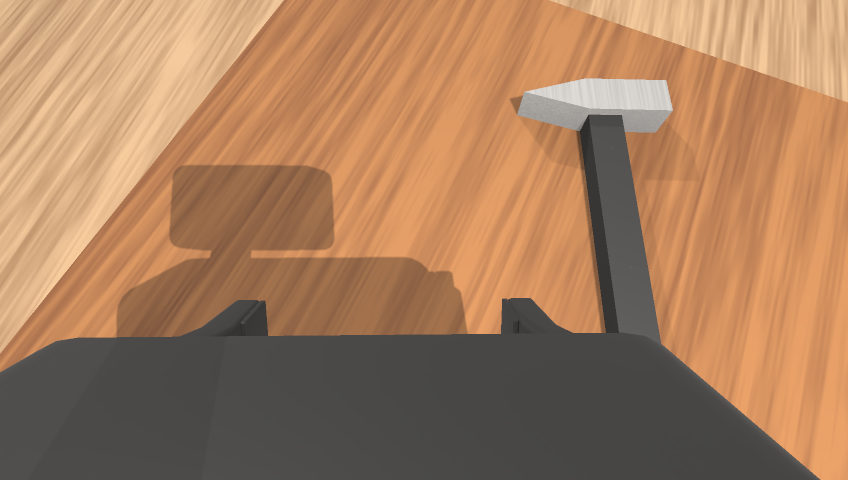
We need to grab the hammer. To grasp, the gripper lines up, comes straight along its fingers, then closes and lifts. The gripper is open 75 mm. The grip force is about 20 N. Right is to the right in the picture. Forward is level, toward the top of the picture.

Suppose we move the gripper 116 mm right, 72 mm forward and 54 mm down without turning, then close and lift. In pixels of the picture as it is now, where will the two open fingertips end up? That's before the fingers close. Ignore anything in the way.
(559, 203) and (712, 202)

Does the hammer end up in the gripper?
No
